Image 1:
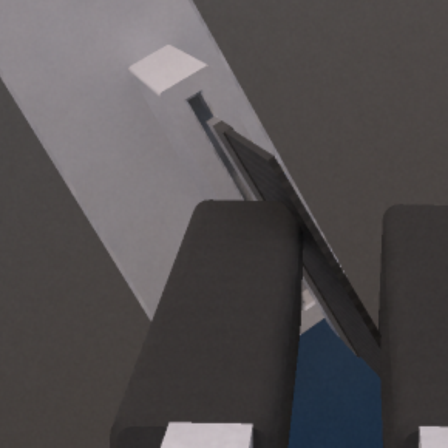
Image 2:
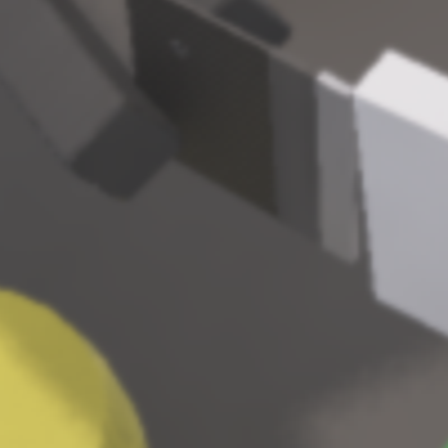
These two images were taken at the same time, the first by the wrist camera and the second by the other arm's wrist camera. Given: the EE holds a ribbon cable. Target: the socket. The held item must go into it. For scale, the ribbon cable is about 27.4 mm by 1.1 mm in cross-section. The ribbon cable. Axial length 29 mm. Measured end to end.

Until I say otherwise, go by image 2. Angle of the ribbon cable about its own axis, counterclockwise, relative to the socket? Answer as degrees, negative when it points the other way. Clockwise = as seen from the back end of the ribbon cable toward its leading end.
1
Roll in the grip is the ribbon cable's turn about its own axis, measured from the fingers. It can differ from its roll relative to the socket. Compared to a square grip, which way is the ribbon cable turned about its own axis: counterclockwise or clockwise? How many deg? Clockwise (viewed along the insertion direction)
counterclockwise, 33 degrees
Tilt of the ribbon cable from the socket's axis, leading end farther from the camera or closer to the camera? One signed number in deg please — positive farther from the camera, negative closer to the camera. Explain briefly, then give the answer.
Leading end at (353,179)
20 mm back along its center line: (201,95)
If it were straight, that would be at (201,104)
The difference has a component of 4.4 px closer to the camera
At about 4.5 px/mm, that's 4.4 / 4.5 = 1.0 mm
Its back end leans asin(1.0 / 20) = 3° that way, so its leading end points farther from the camera
Answer: 3
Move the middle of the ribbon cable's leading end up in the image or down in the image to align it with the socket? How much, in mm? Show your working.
Leading end at (353,179), socket at (382,179)
Gap along the axis ≈ 3.6 mm
Pushed straight in, it lands at (382,194)
Its miss has a component of 13.3 px down in the image
Scale that way ≈ 9.89 px/mm
Offset = 13.3 / 9.89 = 1.3 mm
Answer: up, 1.3 mm
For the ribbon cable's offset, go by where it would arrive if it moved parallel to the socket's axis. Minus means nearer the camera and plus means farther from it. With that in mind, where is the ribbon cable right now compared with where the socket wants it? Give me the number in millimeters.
+1.5 mm
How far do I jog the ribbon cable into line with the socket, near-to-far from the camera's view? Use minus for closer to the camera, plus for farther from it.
-1.5 mm
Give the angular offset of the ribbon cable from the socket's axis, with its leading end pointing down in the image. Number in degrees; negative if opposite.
3
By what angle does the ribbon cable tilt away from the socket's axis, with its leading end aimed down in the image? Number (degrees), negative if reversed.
3
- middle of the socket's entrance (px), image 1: (254,202)
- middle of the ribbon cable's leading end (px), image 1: (274,224)
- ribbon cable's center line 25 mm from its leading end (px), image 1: (339,283)
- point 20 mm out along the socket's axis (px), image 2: (227,103)
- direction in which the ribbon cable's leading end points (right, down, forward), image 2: [0.83, 0.39, -0.40]
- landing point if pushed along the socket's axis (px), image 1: (265,216)
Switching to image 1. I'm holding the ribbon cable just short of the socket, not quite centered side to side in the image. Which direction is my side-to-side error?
Rightward.
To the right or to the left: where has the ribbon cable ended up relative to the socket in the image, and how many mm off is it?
To the right, 1.2 mm
